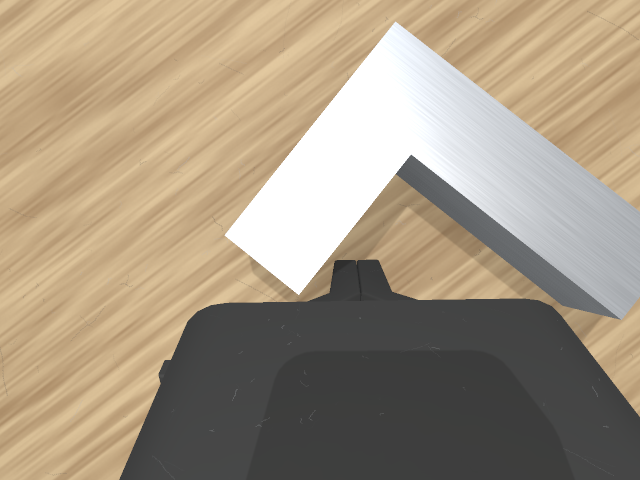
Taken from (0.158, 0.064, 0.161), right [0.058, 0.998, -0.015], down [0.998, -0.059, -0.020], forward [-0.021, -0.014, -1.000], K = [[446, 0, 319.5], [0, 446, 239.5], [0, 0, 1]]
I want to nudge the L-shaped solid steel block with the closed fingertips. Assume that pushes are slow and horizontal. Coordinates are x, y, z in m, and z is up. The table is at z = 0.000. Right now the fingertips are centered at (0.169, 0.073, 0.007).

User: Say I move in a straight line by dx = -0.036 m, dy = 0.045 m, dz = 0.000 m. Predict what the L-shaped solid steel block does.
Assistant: It slides, and turns counterclockwise by about 15° (seen from above).

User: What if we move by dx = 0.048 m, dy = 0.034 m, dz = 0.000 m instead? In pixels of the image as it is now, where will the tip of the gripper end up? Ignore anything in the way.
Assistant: (465, 415)

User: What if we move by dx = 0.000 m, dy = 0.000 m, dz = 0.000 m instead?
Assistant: (355, 279)

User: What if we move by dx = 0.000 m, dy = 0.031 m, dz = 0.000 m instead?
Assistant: (447, 273)
